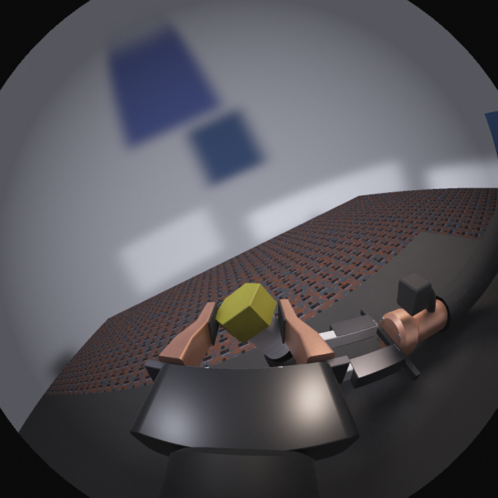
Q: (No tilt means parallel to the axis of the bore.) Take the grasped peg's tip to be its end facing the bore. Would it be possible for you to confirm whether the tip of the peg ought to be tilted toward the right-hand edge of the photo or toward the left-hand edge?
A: It ought to be tilted toward the left-hand edge.
